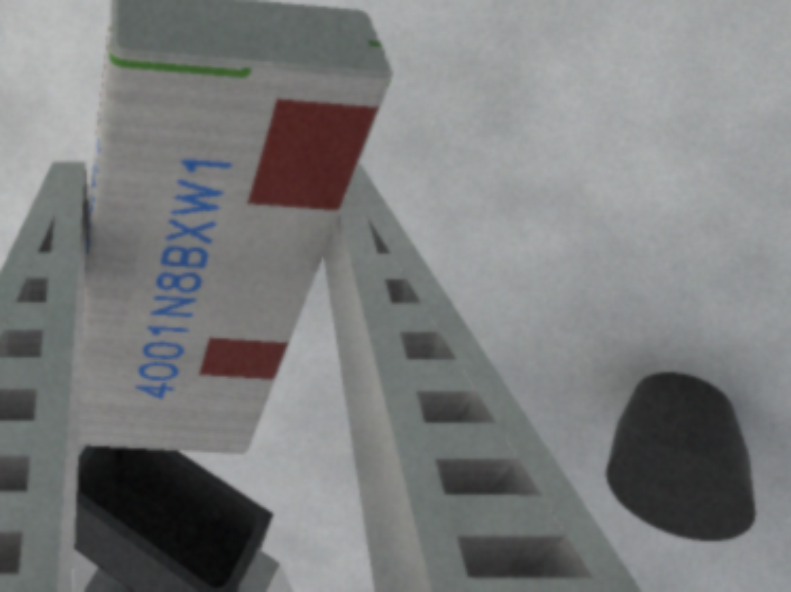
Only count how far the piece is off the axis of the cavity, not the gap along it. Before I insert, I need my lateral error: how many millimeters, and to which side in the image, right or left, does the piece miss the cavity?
1.9 mm, left

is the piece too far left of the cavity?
yes

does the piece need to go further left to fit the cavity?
no

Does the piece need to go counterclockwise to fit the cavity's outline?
No

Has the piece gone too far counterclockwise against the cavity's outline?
Yes

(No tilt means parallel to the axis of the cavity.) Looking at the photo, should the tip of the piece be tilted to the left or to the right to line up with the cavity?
To the right.

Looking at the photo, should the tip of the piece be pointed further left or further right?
It should be pointed further right.

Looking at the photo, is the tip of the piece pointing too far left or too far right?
It's pointing too far left.

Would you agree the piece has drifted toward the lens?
No

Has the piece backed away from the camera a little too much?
Yes

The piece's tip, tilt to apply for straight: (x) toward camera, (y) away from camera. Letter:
y

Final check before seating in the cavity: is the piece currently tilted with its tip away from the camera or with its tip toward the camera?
It is tilted with its tip 8.1° toward the camera.
